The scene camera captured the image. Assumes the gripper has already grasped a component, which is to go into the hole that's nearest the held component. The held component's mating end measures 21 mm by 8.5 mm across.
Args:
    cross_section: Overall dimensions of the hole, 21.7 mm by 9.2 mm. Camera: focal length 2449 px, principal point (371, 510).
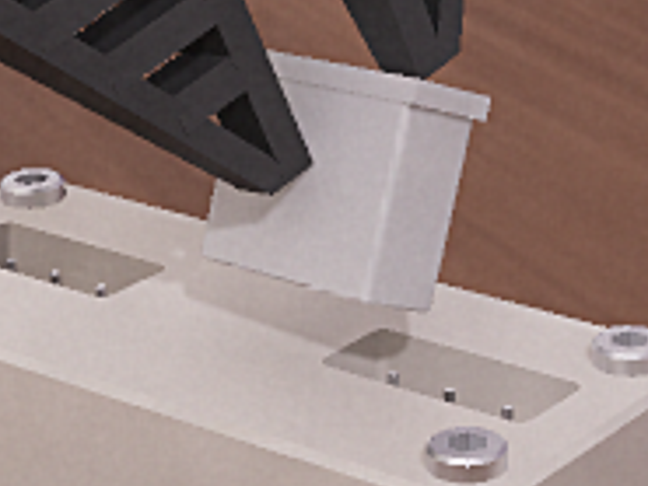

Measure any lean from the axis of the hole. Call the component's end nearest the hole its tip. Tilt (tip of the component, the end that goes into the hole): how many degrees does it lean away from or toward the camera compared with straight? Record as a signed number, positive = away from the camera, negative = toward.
-20°
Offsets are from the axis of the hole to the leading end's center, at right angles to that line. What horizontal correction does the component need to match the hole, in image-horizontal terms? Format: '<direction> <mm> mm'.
right 11.4 mm
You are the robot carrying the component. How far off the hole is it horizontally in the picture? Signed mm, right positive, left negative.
-11.4 mm
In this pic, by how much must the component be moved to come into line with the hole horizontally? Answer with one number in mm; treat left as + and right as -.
-11.4 mm
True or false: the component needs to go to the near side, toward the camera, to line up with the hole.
True
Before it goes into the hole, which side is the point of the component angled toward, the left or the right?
It's angled toward the left.
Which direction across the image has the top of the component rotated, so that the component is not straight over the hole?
Right
